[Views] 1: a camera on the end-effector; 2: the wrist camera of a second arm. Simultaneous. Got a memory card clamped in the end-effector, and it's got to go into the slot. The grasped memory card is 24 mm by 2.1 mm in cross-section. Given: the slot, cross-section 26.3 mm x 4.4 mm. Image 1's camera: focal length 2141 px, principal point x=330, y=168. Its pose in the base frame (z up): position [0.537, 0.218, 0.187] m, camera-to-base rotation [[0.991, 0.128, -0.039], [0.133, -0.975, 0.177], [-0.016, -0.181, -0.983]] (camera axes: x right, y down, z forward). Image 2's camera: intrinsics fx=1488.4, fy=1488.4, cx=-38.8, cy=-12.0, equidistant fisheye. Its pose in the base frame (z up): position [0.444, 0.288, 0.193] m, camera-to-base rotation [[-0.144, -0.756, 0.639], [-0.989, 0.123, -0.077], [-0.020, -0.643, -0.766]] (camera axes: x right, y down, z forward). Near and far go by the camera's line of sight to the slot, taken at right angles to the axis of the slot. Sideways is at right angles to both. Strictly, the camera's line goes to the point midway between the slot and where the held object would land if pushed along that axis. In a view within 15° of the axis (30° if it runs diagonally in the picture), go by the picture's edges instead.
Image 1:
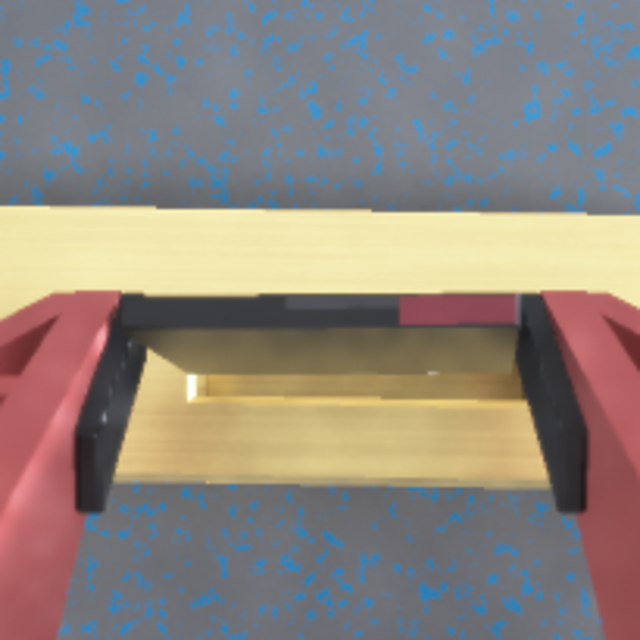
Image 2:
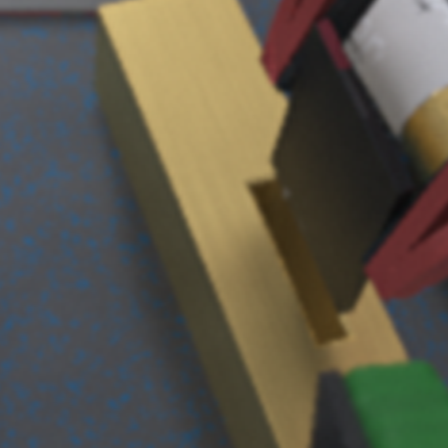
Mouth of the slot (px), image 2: x=298, y=257
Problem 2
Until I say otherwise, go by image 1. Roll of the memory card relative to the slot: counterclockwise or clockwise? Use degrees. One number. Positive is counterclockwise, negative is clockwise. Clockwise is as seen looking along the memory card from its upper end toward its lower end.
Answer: +1
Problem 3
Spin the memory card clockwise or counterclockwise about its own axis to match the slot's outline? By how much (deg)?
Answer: Clockwise, 1°
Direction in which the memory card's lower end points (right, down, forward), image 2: [0.01, 0.60, 0.80]
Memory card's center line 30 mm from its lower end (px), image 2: x=359, y=112
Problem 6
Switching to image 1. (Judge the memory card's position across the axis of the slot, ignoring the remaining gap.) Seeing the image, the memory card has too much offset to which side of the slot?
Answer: The left
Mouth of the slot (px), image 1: x=363, y=369
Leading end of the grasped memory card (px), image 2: x=310, y=235
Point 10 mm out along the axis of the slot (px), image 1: x=363, y=357
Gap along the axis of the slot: 7.4 mm
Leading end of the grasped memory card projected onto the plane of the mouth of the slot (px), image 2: x=300, y=263
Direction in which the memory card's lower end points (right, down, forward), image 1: [0.07, 0.18, 0.98]
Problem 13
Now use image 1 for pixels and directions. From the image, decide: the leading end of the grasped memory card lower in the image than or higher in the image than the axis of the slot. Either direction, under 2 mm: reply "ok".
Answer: ok
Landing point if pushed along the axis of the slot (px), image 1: x=350, y=369
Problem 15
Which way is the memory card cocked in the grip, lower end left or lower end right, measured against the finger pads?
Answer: Right
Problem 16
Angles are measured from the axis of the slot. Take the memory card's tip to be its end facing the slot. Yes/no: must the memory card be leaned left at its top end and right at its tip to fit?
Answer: no
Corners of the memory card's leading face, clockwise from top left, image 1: x=190, y=347, x=511, y=345, x=511, y=373, x=189, y=375
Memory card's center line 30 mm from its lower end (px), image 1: x=320, y=314
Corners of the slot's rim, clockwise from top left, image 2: x=248, y=182, x=277, y=175, x=349, y=335, x=319, y=344
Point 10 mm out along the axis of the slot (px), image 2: x=310, y=218
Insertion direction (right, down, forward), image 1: [0.02, 0.18, 0.98]
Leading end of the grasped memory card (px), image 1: x=350, y=360
